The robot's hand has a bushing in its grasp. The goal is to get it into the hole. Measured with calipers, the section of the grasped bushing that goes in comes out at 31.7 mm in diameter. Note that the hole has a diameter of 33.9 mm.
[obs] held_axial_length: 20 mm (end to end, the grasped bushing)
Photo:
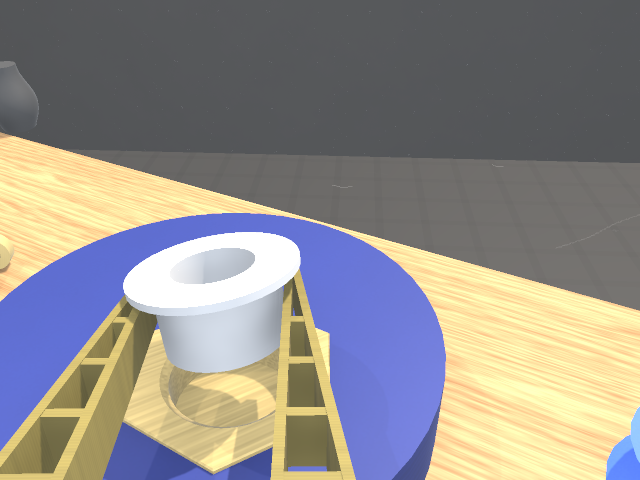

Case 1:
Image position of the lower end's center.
[227, 336]
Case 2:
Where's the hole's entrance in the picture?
[231, 370]
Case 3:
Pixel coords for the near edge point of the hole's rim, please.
[237, 420]
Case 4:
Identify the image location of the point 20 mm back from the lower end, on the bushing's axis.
[213, 265]
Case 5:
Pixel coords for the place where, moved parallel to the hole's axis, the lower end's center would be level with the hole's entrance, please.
[232, 370]
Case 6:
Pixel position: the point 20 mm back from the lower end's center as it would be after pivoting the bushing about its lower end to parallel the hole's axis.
[220, 273]
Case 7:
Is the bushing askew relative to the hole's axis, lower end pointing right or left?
right
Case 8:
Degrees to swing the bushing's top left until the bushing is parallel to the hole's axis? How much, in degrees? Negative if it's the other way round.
-4
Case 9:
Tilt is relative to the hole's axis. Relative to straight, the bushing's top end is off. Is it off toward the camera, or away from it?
away
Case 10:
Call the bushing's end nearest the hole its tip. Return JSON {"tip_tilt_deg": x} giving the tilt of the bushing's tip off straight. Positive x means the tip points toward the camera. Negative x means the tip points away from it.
{"tip_tilt_deg": 13}
